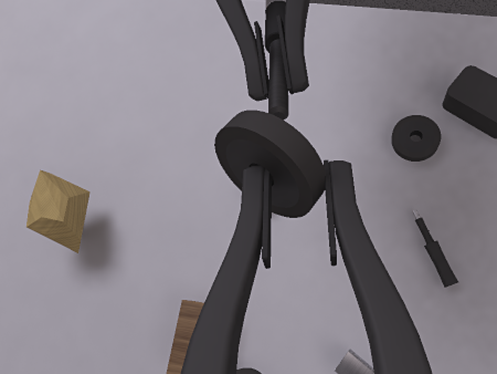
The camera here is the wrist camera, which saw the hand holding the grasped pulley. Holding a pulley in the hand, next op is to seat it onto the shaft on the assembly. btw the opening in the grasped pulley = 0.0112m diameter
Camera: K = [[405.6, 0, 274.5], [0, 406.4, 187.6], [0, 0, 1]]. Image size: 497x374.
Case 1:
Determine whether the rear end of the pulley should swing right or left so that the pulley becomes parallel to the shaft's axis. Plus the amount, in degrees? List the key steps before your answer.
Leading end at (277, 157)
10 mm back along its center line: (261, 174)
If it were straight, that would be at (277, 178)
The difference has a component of 15.7 px left
At about 2.79 px/mm, that's 15.7 / 2.79 = 5.6 mm
Its rear end leans asin(5.6 / 10) = 34° that way, so its leading end points right
Answer: right, 34°
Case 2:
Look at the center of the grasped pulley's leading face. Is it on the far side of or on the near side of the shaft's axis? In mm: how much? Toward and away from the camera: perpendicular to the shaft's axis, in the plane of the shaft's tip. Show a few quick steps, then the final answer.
Leading end at (277, 157), shaft at (278, 116)
Gap along the axis ≈ 34.7 mm
Pushed straight on, it lands at (277, 93)
Its miss has a component of 23.6 px to the near side
Scale that way ≈ 1.71 px/mm
Offset = 23.6 / 1.71 = 13.8 mm
Answer: near side, 13.8 mm
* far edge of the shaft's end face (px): (278, 121)
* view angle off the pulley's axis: 58°
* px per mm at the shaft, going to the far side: 1.6
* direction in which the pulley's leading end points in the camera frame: [0.57, -0.67, 0.48]
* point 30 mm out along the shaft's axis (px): (278, 169)
